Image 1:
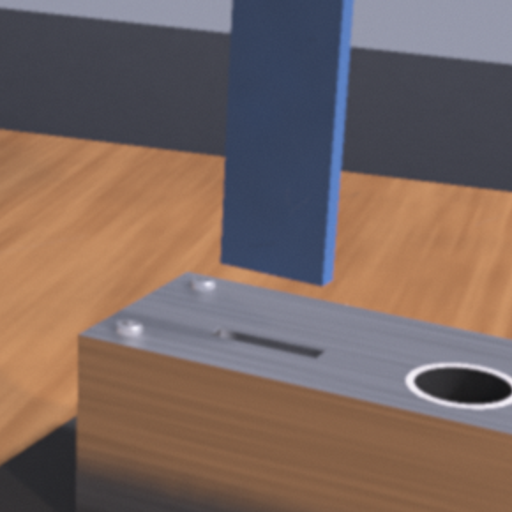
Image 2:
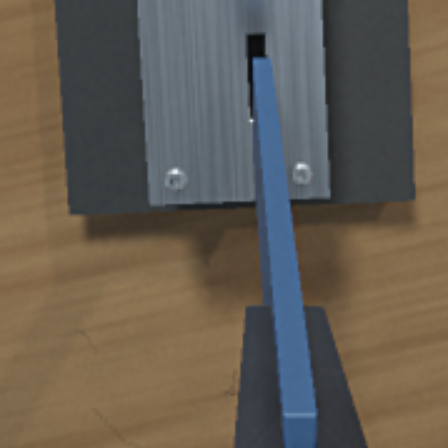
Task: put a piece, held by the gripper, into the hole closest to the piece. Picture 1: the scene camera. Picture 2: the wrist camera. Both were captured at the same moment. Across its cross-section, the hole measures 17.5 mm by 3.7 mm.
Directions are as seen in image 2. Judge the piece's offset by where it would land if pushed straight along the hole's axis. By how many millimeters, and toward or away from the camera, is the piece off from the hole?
1 mm toward the camera.
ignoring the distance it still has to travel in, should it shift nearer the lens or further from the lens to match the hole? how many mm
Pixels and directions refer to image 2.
further from the lens, 1 mm
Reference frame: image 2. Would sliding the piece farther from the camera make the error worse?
No
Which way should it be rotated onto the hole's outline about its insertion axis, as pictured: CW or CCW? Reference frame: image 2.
CCW
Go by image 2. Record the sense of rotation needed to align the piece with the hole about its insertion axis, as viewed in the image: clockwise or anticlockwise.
anticlockwise
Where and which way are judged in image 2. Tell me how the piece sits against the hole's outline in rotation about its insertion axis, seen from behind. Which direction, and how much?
Clockwise, 3 degrees
